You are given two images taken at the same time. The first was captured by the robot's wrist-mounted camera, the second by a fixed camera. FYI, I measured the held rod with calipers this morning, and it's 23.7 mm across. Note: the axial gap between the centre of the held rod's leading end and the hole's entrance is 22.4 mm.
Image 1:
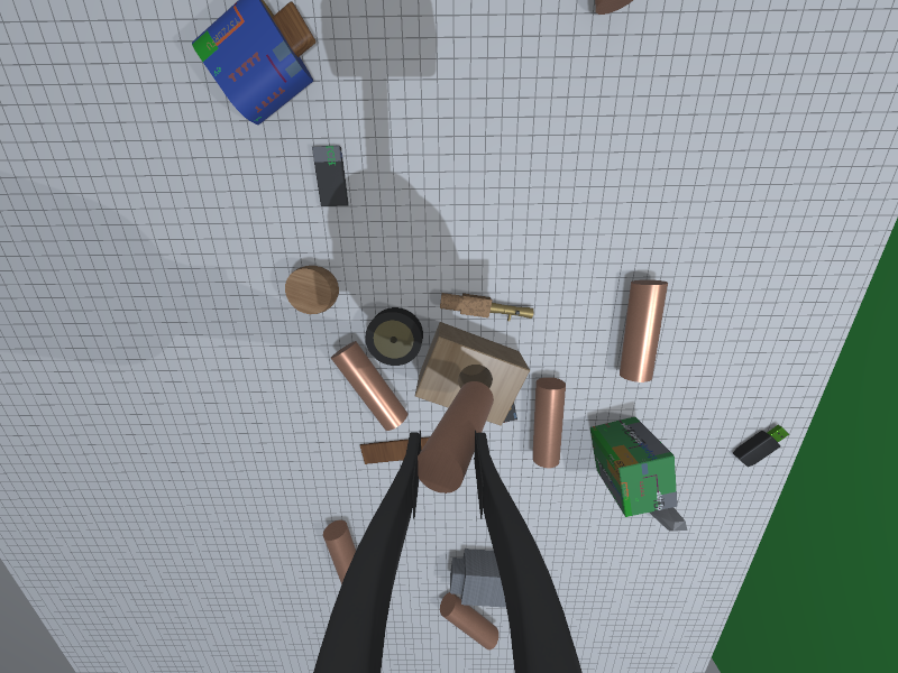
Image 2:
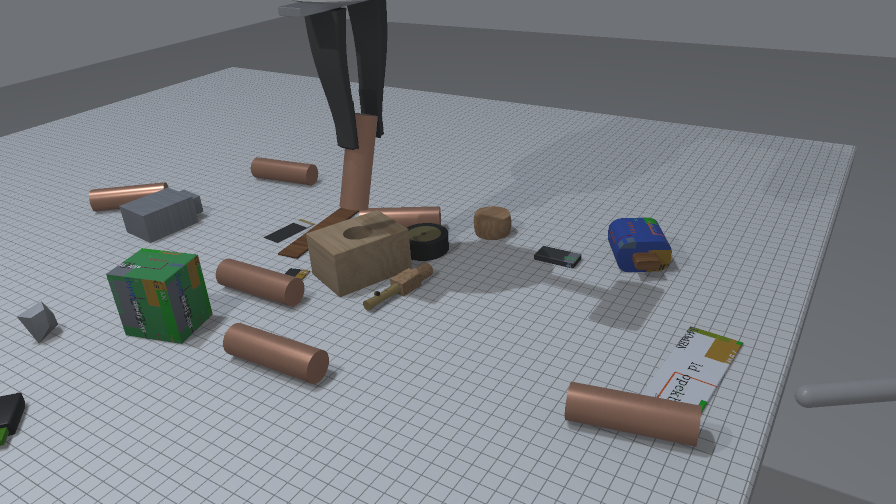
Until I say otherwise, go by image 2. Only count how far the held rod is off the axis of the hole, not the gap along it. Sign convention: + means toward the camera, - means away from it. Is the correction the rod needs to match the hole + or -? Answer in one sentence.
The correction is +.
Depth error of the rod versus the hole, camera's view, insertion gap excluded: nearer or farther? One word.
farther
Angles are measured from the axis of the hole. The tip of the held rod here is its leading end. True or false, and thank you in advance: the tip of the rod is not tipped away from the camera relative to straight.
True
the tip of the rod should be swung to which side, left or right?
right
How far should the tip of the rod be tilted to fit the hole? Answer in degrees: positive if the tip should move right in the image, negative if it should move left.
+12.2°
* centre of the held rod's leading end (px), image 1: [476, 397]
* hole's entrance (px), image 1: [475, 380]
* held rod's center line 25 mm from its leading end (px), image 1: [466, 416]
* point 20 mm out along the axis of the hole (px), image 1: [477, 393]
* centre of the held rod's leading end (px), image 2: [353, 207]
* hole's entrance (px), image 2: [357, 232]
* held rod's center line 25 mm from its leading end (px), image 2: [356, 177]
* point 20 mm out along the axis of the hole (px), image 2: [355, 211]
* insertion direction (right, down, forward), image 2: [0.05, 0.88, 0.48]
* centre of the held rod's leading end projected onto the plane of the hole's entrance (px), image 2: [356, 231]
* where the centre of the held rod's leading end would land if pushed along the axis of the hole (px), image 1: [473, 382]
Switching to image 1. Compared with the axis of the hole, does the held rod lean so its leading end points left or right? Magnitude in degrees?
17.3 degrees right
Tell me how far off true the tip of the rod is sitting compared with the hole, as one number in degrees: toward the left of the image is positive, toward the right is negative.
-17.3°
